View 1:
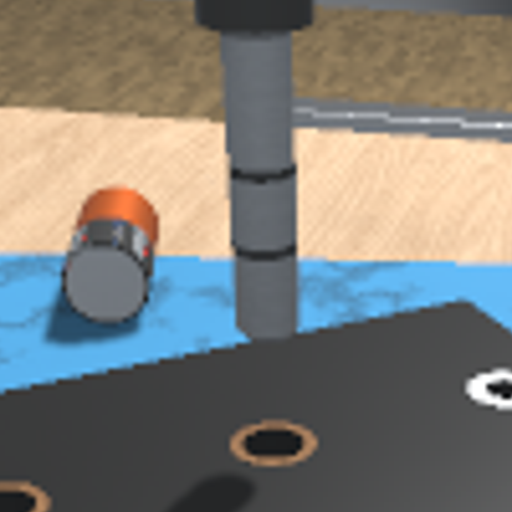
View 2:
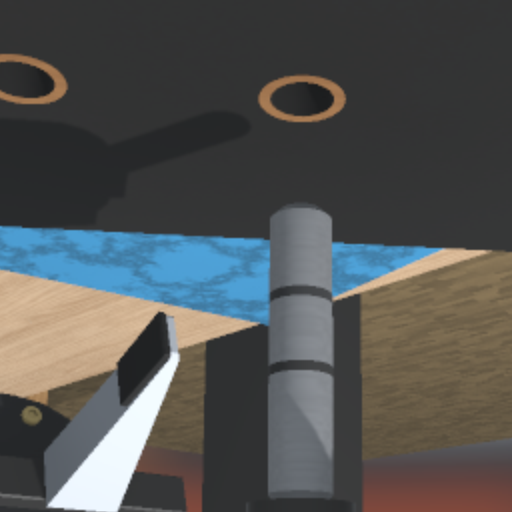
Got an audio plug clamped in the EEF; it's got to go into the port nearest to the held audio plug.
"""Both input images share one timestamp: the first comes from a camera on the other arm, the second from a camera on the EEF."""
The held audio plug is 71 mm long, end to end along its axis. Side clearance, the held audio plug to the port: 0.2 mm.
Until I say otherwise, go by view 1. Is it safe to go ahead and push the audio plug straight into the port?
Yes. It's lined up and straight, so push it straight in.
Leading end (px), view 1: (268, 334)
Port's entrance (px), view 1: (273, 443)
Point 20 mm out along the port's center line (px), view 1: (266, 264)
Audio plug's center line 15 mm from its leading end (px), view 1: (262, 187)
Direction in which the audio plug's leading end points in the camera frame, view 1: [-0.01, 0.84, 0.54]
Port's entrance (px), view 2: (302, 99)
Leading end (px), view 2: (300, 212)
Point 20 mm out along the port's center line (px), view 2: (301, 280)
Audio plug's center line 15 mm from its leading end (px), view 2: (300, 353)
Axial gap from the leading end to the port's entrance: 12.6 mm
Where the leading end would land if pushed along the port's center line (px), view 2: (301, 99)
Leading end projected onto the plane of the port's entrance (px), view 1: (272, 444)
